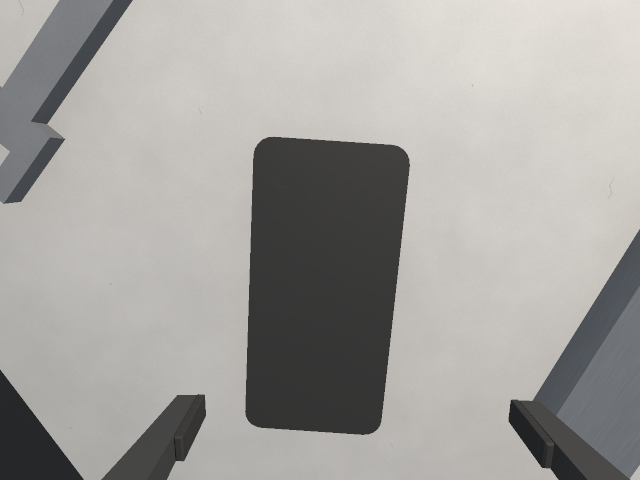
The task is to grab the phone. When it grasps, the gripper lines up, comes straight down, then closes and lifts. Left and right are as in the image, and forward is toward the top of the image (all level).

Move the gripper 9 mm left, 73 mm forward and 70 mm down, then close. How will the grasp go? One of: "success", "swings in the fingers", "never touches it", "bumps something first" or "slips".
success

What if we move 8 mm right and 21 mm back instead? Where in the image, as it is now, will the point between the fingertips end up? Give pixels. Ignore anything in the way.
(382, 468)

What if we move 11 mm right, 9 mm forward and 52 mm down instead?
(371, 311)

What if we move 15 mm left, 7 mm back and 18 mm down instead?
(309, 392)

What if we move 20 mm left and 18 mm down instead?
(292, 373)
